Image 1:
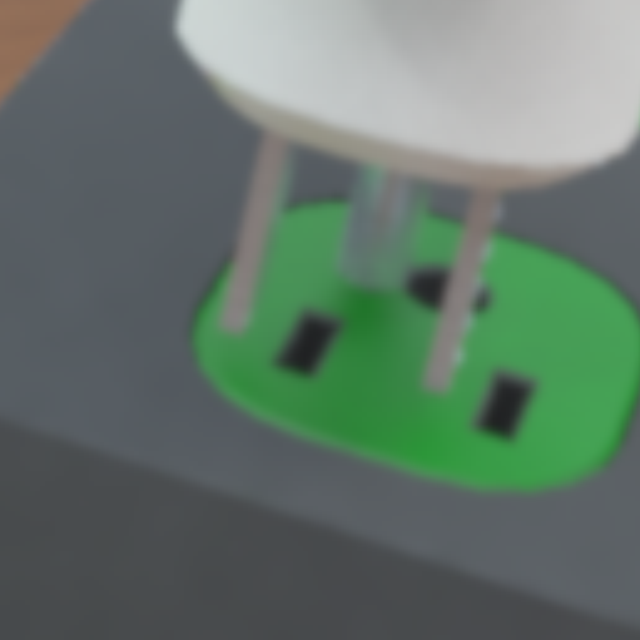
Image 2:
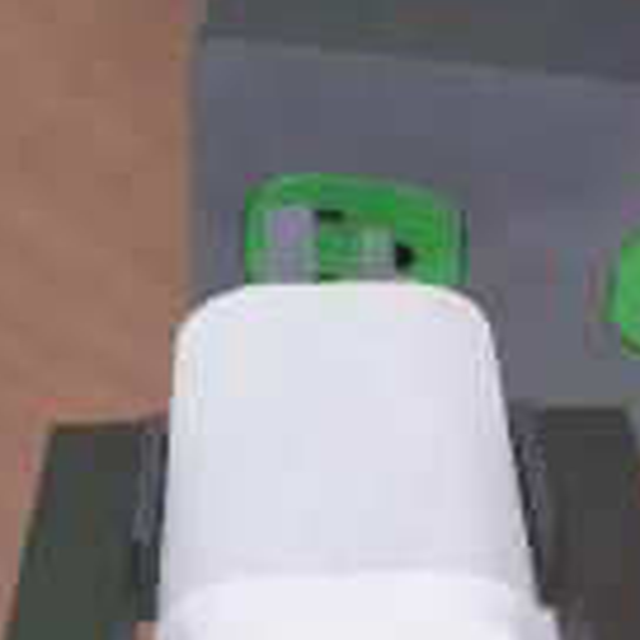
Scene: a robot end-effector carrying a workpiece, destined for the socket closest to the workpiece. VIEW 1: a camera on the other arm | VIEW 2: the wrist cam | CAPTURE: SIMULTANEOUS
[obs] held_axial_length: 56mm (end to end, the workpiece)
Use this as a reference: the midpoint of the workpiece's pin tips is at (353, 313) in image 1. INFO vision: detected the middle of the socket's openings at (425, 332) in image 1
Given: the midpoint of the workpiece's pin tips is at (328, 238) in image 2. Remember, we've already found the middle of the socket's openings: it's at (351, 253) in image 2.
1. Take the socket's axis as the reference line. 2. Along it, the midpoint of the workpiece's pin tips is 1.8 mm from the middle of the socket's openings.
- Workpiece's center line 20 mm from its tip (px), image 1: (427, 20)
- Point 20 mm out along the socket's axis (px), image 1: (490, 59)
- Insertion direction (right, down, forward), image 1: [-0.13, 0.86, 0.49]
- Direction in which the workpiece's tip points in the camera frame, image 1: [-0.18, 0.91, 0.37]
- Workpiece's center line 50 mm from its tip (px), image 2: (347, 615)
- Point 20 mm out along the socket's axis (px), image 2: (338, 375)
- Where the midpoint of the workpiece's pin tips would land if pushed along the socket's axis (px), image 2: (329, 228)
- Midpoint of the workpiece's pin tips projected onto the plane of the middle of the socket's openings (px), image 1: (348, 337)

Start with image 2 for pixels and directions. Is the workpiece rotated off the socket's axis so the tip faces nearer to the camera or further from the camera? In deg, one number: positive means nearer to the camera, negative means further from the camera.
0

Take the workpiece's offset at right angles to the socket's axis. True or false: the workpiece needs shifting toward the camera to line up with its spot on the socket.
False

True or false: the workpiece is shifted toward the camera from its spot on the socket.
True

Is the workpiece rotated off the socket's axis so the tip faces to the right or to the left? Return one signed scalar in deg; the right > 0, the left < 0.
-8

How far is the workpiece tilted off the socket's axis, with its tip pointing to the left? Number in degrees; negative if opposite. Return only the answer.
8

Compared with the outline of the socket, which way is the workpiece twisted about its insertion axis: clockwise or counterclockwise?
It's twisted counterclockwise.

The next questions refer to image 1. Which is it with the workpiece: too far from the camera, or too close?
Too close to the camera, 2.6 mm.

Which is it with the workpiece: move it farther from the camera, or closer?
Move it farther from the camera, 2.6 mm.
